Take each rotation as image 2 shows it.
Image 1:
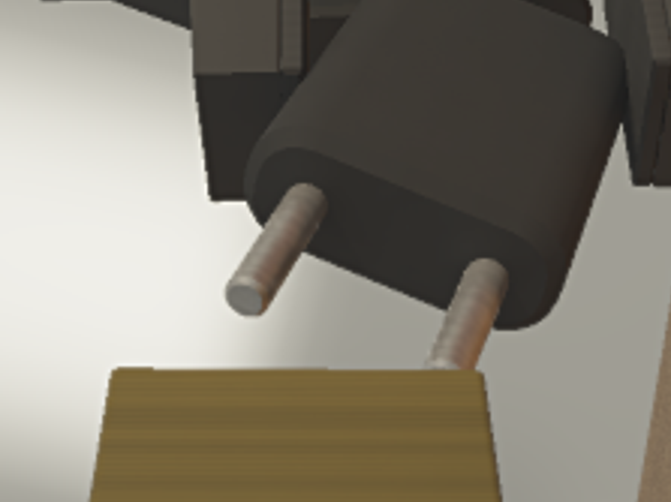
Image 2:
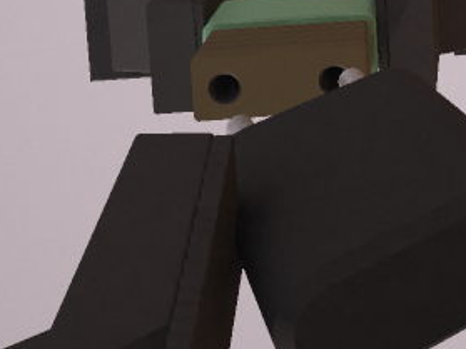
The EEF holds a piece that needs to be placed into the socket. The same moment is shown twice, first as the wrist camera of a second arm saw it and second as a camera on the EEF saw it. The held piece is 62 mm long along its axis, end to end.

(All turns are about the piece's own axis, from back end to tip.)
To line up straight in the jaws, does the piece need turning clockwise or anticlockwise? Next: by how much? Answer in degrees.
clockwise, 17°
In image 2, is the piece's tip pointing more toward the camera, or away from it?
away
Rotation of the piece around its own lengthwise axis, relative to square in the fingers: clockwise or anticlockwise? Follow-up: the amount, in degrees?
anticlockwise, 17°
